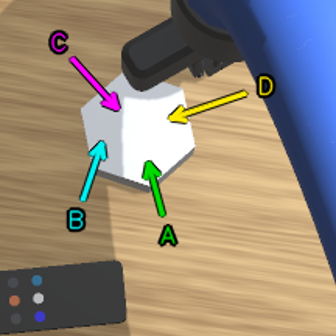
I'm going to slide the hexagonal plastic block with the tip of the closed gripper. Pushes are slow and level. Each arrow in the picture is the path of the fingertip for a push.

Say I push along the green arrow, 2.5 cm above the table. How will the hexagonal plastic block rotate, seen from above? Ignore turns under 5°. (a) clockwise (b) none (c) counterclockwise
b
